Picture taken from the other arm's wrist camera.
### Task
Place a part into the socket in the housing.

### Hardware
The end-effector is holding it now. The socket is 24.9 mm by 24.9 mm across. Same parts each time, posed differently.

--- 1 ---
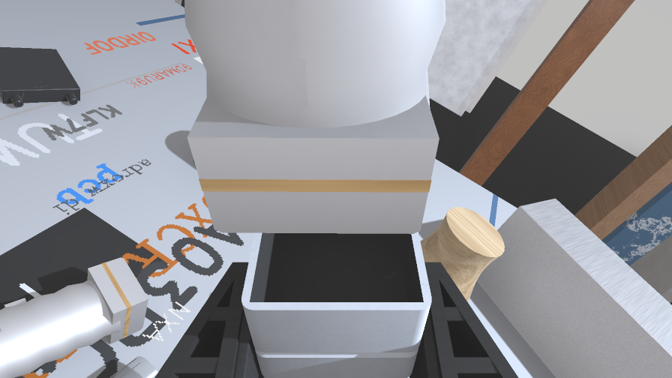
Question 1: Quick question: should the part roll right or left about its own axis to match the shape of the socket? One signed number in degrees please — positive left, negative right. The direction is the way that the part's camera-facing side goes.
0

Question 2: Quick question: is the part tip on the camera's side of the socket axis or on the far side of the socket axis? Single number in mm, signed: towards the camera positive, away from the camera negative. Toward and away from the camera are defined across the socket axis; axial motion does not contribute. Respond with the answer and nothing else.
0

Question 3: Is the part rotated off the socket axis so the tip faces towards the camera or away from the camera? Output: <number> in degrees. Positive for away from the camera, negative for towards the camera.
0

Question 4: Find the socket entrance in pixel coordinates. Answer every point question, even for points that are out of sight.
[336, 237]

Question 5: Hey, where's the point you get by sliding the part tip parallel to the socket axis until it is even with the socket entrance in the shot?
[323, 236]

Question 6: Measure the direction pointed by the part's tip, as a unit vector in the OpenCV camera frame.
[0.00, 0.74, 0.67]

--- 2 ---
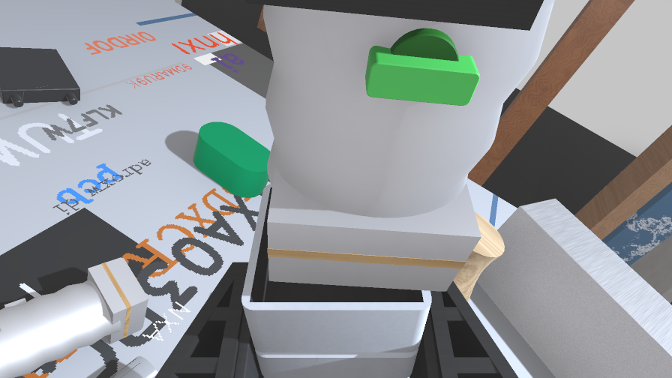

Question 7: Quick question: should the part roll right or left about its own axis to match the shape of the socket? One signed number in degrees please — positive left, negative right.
0

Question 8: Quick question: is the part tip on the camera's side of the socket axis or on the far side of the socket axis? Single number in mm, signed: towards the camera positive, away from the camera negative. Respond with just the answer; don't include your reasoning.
0

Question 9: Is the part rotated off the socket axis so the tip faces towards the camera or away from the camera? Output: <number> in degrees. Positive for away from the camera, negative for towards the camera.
+6

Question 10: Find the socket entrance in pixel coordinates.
[336, 237]

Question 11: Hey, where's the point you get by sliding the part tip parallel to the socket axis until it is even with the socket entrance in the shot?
[354, 237]

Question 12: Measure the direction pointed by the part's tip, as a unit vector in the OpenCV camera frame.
[-0.11, 0.65, 0.75]

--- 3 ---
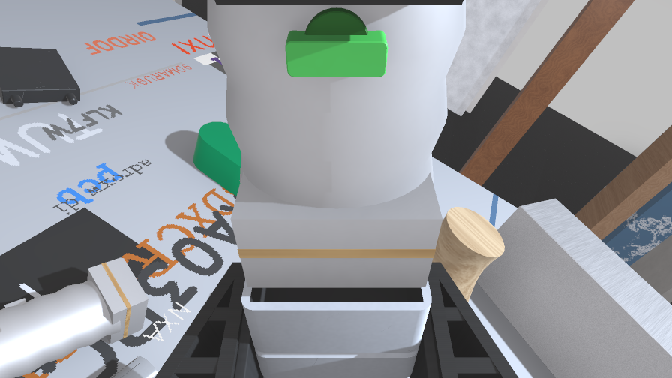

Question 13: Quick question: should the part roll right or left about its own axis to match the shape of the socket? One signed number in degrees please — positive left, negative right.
0

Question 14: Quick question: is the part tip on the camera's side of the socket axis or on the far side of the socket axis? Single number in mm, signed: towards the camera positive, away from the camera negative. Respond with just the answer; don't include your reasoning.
0

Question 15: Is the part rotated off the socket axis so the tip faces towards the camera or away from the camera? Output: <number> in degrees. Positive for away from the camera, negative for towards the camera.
0

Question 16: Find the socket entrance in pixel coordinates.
[336, 237]

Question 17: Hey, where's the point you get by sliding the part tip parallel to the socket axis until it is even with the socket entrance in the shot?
[336, 237]

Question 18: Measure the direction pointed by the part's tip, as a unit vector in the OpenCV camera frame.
[0.00, 0.74, 0.67]

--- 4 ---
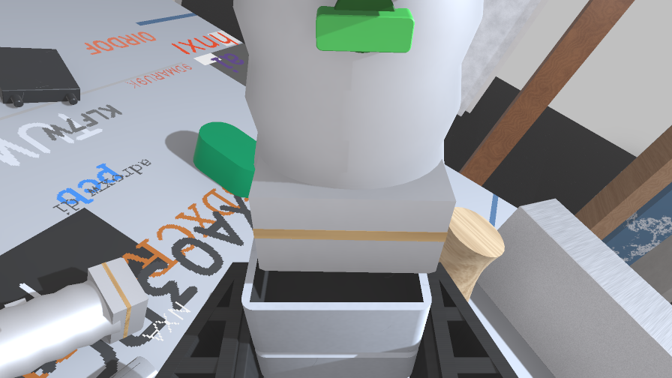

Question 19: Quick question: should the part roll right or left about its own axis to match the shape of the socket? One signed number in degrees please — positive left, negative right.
0

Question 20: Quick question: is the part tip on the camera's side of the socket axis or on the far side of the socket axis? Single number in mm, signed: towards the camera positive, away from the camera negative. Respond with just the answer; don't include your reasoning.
-2

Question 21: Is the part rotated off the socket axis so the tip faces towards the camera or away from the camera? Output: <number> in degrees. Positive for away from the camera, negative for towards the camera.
-1

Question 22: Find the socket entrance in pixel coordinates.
[336, 237]

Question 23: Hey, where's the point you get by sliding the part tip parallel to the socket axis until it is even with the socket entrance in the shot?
[345, 228]

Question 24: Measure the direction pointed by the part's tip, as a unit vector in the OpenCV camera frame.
[-0.03, 0.76, 0.65]

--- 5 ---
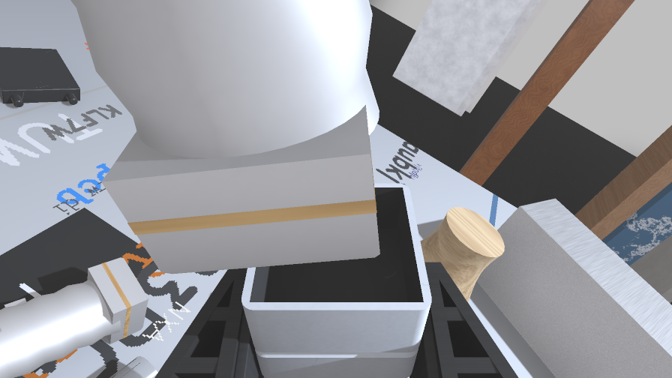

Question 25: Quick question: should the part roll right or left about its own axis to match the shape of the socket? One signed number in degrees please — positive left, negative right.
0

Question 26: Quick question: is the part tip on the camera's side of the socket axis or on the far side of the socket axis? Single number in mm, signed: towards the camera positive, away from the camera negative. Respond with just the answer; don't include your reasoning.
+4

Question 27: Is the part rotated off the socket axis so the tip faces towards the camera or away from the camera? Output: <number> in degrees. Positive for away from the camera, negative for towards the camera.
-2

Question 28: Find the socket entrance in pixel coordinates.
[336, 237]

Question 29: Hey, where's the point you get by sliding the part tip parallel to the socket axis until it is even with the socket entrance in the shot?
[290, 261]

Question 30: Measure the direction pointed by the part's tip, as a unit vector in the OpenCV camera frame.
[0.13, 0.75, 0.65]
